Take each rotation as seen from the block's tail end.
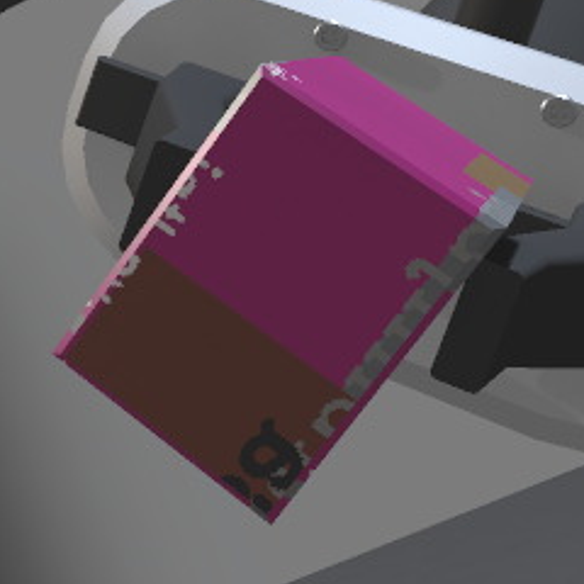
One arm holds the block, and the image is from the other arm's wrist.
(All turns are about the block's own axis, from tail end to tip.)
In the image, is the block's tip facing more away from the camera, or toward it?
toward
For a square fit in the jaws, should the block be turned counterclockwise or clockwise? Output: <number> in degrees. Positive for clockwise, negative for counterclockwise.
15.3
